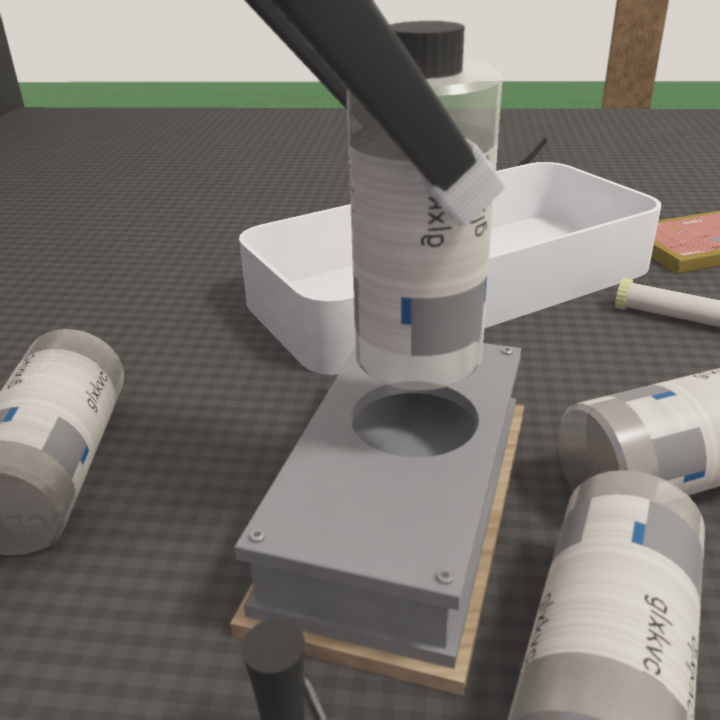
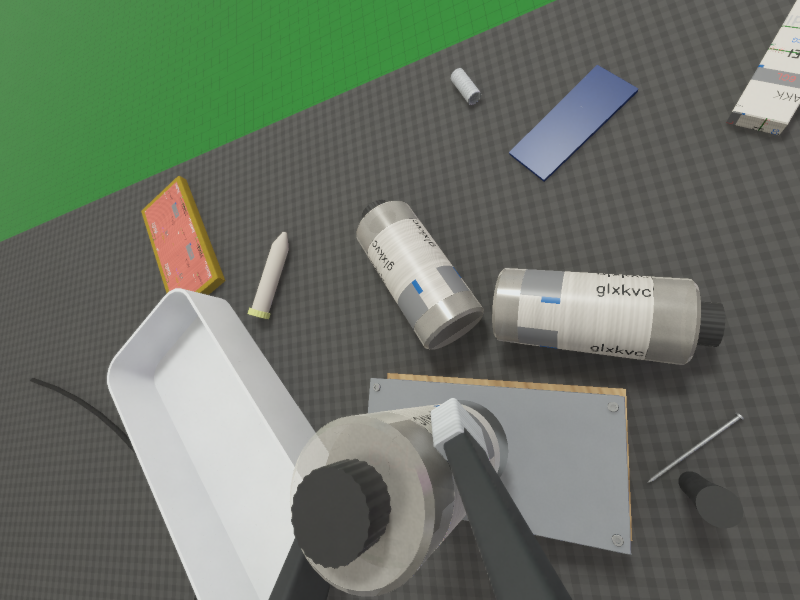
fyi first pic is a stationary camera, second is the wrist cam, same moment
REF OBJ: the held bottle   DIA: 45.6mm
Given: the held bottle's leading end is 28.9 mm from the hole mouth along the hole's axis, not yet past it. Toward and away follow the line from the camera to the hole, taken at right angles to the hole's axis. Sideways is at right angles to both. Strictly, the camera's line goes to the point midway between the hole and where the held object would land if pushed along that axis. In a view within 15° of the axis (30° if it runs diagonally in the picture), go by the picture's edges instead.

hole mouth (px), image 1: [414, 416]
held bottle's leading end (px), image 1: [418, 357]
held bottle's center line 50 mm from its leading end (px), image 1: [420, 228]
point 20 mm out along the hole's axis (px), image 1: [415, 373]
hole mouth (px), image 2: [463, 445]
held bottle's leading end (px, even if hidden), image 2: [454, 450]
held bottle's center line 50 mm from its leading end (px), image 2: [418, 469]
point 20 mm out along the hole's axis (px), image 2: [453, 450]
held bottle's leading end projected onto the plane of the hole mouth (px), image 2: [468, 443]
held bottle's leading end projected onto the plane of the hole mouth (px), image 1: [417, 421]

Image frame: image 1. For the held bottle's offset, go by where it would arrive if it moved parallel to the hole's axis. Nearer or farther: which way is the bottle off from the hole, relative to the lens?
Nearer

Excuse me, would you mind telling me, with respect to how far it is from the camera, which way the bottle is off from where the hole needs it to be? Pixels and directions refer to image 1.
Too near the camera
